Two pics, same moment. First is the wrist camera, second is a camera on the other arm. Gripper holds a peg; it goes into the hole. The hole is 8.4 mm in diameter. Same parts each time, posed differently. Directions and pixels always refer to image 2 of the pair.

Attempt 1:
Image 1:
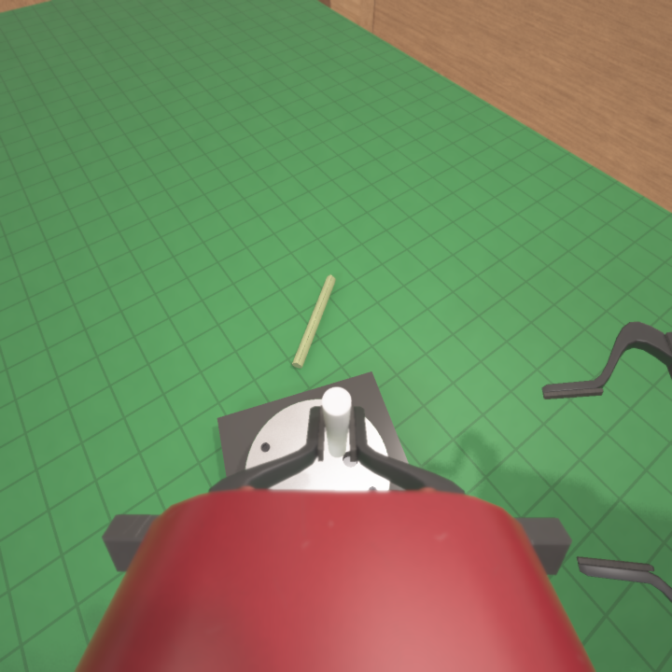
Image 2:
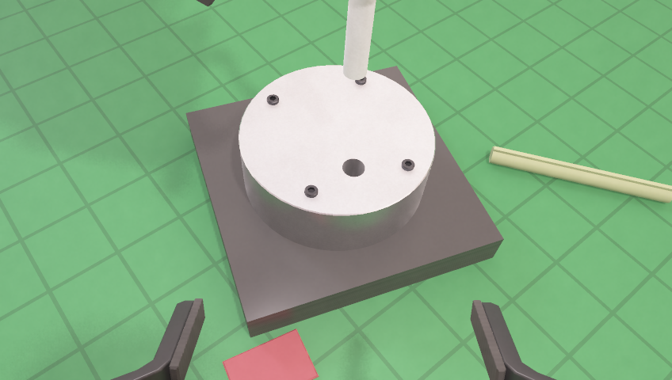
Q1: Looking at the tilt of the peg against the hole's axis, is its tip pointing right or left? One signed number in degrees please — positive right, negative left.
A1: 0

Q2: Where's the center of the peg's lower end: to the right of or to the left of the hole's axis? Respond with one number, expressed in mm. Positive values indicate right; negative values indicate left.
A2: -3.3

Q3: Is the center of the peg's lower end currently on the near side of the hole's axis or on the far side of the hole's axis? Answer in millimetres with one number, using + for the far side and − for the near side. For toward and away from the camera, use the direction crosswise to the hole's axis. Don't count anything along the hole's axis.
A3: 6.6
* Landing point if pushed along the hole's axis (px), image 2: (346, 152)

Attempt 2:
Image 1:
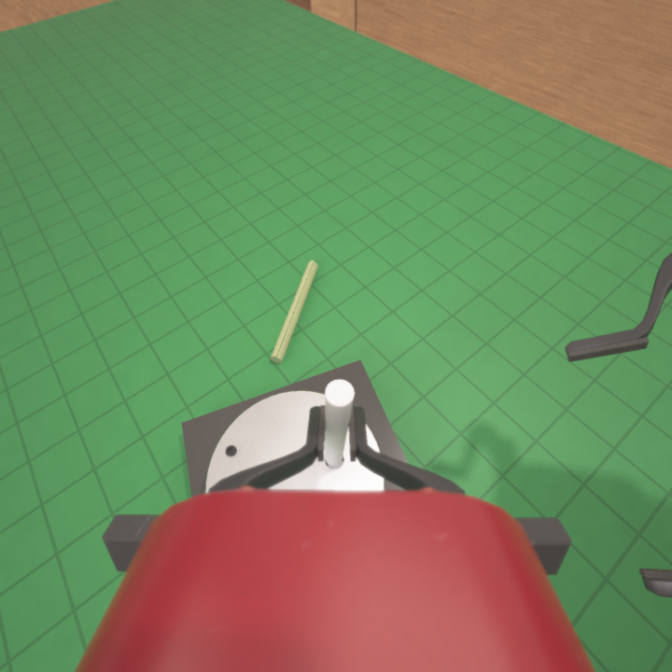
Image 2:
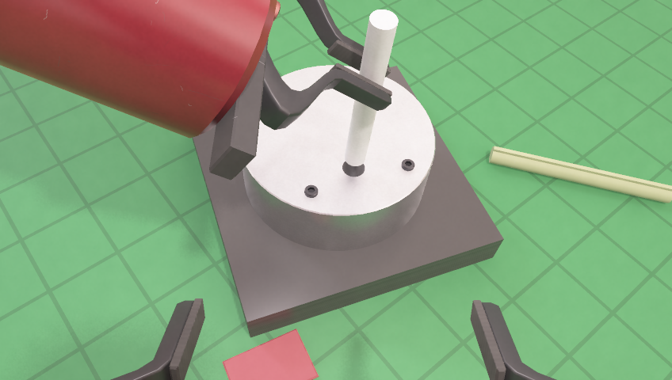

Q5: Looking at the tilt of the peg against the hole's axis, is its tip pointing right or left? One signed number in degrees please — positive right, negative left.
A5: -3

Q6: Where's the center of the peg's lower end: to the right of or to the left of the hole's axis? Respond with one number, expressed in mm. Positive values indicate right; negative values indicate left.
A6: 0.0

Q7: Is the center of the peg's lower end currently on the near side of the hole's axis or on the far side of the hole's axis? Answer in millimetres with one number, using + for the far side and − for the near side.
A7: 0.0
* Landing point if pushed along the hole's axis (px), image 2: (353, 167)
